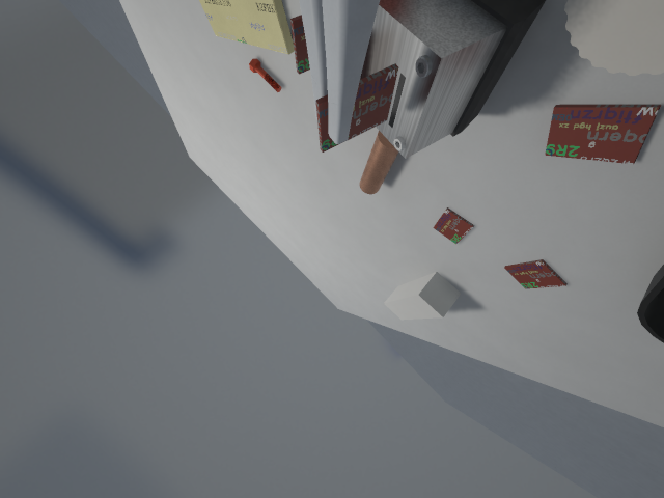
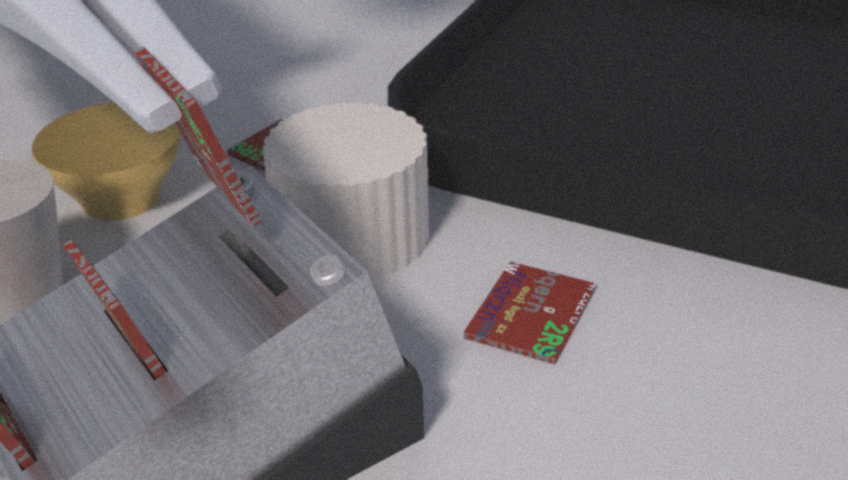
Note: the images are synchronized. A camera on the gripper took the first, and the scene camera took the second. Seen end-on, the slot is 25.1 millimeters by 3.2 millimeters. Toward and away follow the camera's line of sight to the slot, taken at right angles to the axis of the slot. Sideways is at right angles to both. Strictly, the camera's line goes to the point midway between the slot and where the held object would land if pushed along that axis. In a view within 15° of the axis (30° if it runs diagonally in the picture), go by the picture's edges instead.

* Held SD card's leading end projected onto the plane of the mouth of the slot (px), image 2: (245, 224)
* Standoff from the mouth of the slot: 8.7 mm
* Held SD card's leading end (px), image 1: (391, 94)
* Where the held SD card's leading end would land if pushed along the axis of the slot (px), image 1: (408, 86)
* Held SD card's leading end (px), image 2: (230, 194)

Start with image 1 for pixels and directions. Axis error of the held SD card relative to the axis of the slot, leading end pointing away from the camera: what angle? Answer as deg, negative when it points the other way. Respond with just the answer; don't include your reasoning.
-3.7

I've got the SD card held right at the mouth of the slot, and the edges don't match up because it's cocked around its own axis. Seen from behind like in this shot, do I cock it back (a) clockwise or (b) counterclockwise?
b

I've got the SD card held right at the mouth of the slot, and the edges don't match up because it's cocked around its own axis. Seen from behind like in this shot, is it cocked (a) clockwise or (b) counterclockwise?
a
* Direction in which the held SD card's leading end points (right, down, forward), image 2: [0.25, 0.64, 0.72]
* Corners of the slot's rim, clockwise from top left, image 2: (218, 236), (230, 227), (289, 287), (276, 297)
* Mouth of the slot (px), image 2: (252, 260)
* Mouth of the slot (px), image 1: (396, 103)
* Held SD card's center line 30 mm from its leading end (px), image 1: (323, 127)
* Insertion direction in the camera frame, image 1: [0.84, -0.50, 0.20]
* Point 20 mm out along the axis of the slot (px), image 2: (215, 188)
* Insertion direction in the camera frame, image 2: [0.23, 0.69, 0.68]

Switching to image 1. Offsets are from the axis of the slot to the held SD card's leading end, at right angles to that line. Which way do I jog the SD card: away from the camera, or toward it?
away

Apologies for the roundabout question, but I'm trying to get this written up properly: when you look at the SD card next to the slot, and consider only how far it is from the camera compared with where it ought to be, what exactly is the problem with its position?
It's too close to the camera
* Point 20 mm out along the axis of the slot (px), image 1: (358, 122)
